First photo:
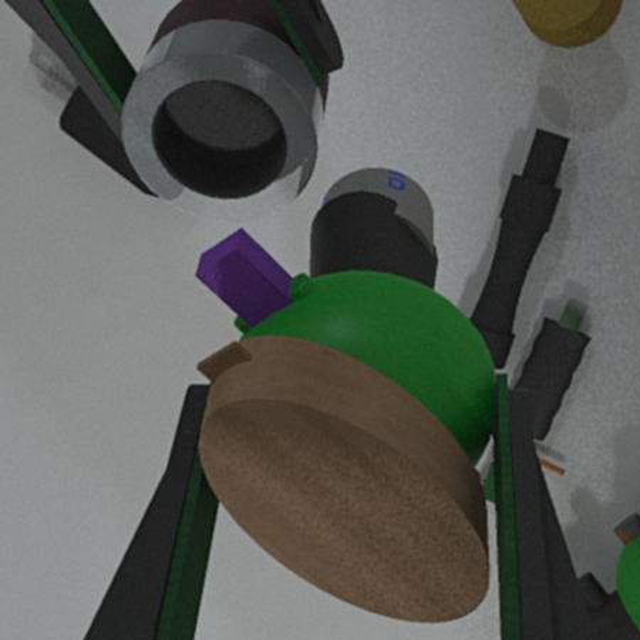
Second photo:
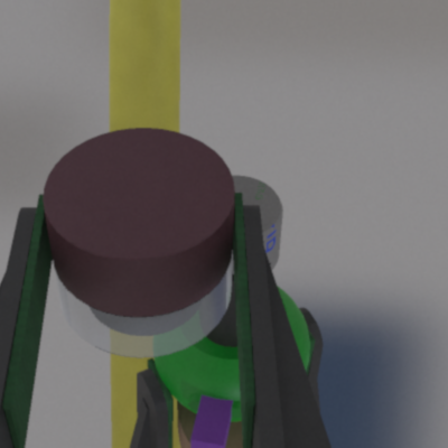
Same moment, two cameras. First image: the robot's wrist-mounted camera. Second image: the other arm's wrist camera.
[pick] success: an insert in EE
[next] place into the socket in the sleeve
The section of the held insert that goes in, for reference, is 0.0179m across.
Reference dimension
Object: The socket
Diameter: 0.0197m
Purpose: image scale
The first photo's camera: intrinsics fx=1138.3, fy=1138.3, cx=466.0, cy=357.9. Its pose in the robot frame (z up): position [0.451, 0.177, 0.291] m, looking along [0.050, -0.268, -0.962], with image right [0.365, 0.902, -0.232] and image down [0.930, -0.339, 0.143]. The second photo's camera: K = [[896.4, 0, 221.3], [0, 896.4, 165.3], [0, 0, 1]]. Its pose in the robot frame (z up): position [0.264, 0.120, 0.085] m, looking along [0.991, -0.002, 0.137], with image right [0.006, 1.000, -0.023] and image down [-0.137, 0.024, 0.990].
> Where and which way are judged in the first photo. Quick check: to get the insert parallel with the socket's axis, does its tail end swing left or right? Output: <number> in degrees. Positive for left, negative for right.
0
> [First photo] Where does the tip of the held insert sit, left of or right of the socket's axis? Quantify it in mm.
25.9 mm right
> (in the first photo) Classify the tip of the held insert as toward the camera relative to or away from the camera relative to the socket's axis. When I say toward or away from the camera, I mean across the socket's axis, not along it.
Away
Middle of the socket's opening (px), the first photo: (220, 141)
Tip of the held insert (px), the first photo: (377, 213)
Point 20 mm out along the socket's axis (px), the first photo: (198, 213)
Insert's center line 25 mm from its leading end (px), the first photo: (369, 309)
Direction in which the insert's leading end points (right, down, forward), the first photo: [-0.02, -0.64, 0.76]
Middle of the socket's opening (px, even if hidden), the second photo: (145, 287)
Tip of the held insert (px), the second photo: (236, 205)
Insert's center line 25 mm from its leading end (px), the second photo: (233, 289)
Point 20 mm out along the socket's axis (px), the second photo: (150, 356)
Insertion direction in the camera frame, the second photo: [0.02, -0.74, -0.67]
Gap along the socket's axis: 0.8 mm
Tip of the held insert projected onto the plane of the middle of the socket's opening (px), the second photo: (236, 202)
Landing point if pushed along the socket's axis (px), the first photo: (377, 211)
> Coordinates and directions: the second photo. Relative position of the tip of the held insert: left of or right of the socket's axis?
Right
